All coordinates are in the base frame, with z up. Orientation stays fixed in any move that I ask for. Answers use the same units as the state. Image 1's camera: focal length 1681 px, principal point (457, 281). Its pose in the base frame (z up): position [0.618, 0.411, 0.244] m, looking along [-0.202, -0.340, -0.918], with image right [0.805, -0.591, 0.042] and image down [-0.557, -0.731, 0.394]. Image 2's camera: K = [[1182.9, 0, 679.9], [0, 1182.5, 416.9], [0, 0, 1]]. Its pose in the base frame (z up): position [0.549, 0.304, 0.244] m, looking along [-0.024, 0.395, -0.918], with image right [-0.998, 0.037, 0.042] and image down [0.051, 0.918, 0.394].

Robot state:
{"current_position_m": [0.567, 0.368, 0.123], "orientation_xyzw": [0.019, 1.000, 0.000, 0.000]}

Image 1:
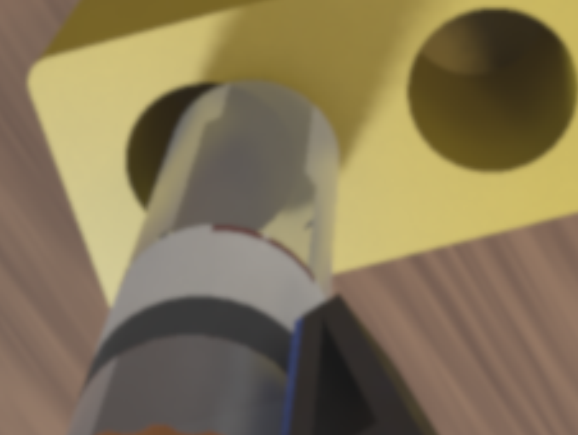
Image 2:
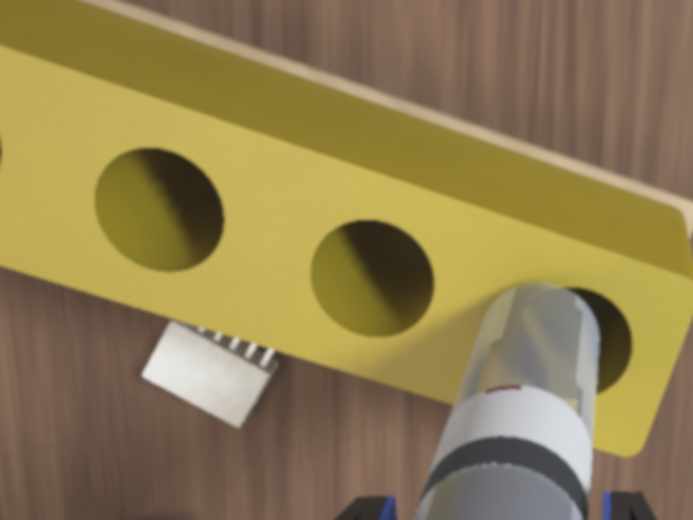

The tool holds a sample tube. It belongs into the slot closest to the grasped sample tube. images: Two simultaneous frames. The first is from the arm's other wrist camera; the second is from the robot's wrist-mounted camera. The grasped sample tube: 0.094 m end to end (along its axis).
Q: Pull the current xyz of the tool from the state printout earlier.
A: [0.567, 0.368, 0.123]
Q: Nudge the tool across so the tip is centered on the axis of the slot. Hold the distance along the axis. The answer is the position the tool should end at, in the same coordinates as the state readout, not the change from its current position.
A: [0.562, 0.370, 0.123]
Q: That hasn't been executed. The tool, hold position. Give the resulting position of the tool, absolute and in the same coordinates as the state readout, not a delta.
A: [0.567, 0.368, 0.123]
